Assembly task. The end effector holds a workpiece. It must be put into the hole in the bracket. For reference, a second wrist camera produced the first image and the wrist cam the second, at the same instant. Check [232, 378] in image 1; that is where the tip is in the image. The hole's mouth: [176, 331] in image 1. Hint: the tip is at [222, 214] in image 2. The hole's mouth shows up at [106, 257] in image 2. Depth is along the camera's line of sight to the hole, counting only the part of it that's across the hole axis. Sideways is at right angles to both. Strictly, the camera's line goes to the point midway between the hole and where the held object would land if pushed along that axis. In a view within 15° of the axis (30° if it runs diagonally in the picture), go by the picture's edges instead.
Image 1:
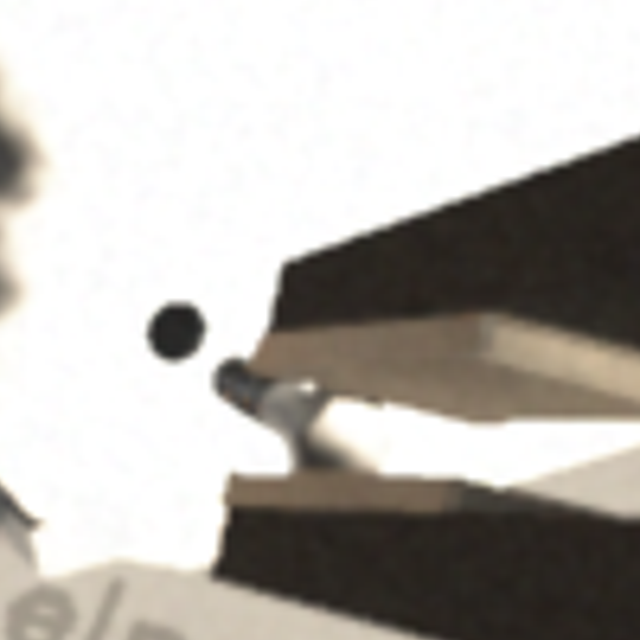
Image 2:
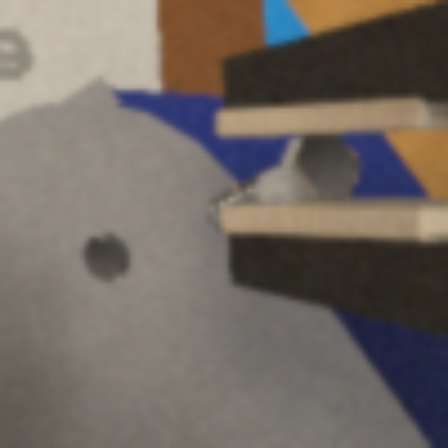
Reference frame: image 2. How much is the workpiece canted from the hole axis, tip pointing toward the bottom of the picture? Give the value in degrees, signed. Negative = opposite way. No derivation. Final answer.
0
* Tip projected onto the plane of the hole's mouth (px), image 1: [137, 319]
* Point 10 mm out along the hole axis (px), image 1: [234, 366]
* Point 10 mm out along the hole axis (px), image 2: [156, 232]
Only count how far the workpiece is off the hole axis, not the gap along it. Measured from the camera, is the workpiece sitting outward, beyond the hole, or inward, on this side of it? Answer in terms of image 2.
Outward
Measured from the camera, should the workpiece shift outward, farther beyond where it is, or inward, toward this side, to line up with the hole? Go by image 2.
Inward
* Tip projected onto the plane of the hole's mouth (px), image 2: [135, 257]
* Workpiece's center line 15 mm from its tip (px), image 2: [320, 168]
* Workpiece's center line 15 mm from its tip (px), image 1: [336, 441]
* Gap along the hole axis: 16.4 mm
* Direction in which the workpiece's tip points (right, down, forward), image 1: [-0.18, -0.22, 0.96]
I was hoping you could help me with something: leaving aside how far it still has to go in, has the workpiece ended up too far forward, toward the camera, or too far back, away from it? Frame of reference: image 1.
forward
